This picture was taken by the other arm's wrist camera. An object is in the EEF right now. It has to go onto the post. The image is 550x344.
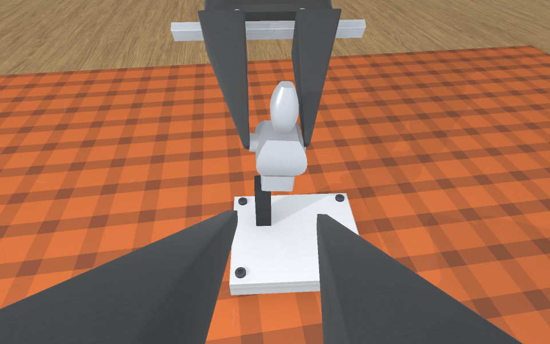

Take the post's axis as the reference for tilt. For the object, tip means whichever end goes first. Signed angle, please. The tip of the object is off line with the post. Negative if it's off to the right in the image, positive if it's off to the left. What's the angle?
5°
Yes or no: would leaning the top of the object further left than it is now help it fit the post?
yes
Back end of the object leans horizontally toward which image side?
Right
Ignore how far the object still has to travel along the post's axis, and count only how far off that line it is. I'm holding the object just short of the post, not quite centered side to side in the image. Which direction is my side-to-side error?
Rightward.
